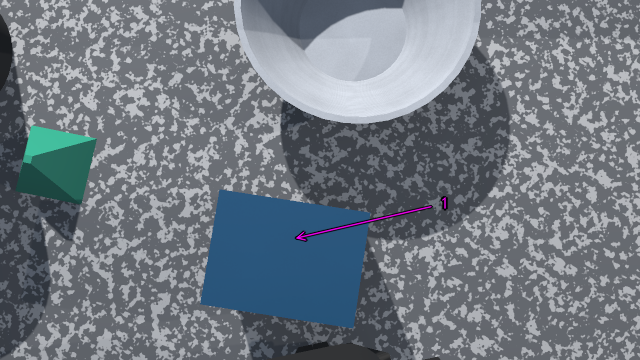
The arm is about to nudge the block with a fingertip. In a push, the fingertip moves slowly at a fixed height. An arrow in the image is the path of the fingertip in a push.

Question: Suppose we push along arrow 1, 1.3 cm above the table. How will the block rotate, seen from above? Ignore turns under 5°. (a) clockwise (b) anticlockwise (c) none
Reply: b
